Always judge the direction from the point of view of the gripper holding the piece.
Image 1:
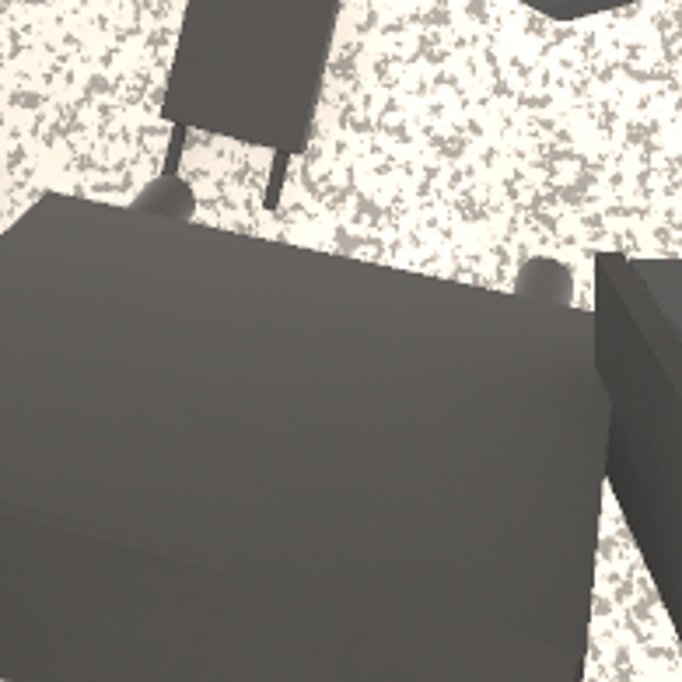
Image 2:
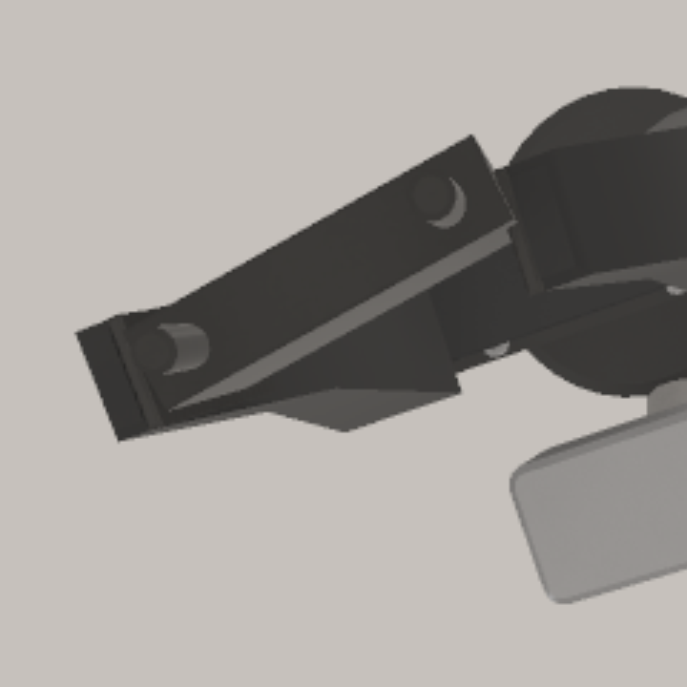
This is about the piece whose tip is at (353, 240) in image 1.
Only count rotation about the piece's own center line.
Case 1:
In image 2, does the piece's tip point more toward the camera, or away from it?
toward

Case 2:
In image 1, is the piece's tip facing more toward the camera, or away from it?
away

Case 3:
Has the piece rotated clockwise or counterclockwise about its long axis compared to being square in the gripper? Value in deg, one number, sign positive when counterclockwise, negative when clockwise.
-9

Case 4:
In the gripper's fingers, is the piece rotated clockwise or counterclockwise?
clockwise
